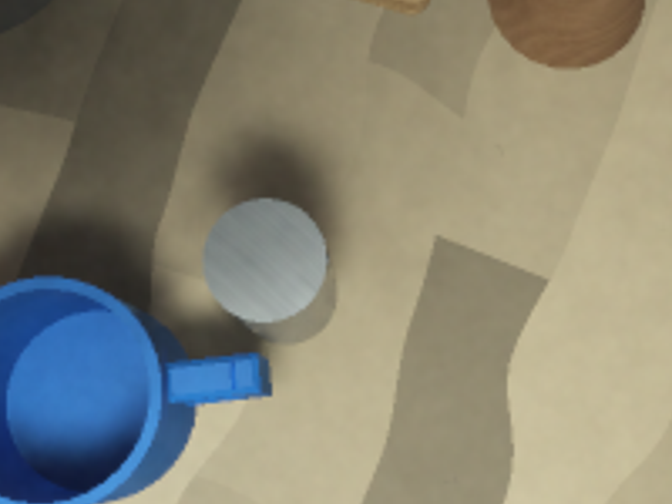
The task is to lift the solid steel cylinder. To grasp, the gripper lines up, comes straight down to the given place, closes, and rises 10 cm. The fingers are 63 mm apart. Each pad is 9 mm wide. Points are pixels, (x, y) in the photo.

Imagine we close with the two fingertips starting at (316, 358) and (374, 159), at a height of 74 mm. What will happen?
A finger catches its edge, and pushes it aside.
